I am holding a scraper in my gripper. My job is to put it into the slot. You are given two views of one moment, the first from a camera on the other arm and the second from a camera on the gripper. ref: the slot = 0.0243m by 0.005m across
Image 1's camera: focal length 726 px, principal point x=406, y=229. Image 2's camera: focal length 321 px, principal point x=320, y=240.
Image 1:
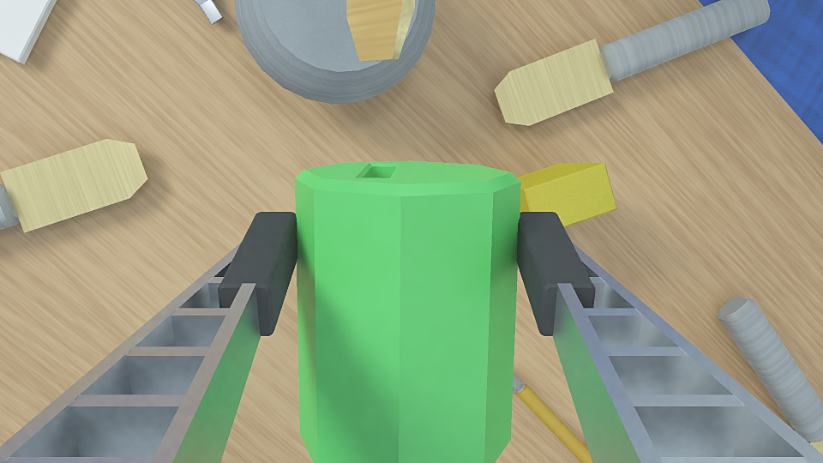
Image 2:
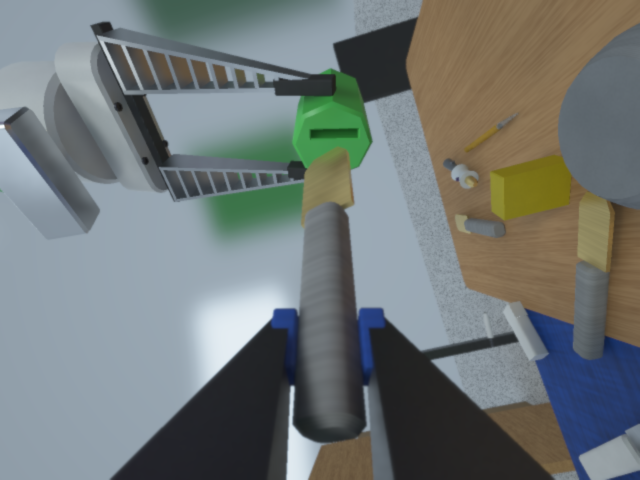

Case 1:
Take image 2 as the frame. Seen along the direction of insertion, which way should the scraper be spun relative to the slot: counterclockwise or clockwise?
It should be spun clockwise.
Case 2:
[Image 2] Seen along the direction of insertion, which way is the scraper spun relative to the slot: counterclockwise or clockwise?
It's spun counterclockwise.
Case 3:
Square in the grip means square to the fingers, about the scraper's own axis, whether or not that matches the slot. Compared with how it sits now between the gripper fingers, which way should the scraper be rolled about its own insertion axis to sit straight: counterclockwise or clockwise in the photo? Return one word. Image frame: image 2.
clockwise
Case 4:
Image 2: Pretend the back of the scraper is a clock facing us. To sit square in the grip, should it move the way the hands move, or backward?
It should move the way the hands move, 31°.
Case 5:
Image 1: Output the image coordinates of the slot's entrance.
x=379, y=169
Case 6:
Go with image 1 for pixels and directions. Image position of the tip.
x=378, y=60
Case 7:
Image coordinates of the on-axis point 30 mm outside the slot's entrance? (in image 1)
x=380, y=3
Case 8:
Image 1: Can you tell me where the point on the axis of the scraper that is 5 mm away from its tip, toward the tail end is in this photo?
x=378, y=31
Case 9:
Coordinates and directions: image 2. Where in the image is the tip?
x=326, y=154
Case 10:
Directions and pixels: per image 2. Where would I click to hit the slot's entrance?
x=334, y=134
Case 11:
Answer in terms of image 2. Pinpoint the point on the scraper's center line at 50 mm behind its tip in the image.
x=327, y=225
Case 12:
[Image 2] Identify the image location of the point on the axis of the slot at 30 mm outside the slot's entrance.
x=336, y=165
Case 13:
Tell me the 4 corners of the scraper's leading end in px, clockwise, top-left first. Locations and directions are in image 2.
x=313, y=159, x=337, y=146, x=338, y=148, x=315, y=161
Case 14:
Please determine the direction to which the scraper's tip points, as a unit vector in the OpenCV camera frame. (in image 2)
[0.01, -0.69, 0.72]
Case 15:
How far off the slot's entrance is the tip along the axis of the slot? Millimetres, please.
20 mm
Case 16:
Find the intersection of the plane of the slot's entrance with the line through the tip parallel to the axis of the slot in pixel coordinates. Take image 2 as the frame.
x=326, y=134
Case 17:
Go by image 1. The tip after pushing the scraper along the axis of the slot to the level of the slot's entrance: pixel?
x=377, y=172
